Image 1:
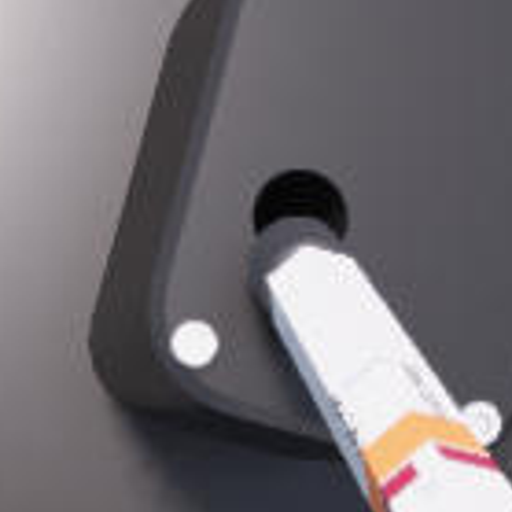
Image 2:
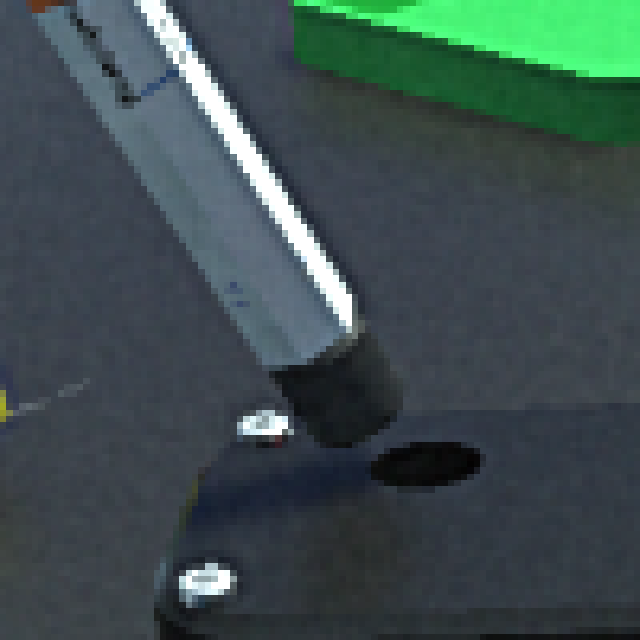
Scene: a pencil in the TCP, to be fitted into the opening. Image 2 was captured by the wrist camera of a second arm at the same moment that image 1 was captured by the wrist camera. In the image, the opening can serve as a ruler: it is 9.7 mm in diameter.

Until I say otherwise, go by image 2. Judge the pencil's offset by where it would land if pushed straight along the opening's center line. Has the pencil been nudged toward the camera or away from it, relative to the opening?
Away from it
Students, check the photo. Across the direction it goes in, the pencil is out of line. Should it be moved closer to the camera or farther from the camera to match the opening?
Closer
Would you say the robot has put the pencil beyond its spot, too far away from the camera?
Yes
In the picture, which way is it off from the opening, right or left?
left
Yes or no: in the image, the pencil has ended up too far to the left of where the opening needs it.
Yes
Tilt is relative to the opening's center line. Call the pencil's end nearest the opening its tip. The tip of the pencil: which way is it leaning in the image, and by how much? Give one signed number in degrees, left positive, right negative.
-24°
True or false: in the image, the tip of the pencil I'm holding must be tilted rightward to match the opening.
False
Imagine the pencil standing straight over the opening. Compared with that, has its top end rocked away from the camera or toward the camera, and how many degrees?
Toward the camera, 4 degrees.
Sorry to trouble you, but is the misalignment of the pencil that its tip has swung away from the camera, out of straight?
Yes
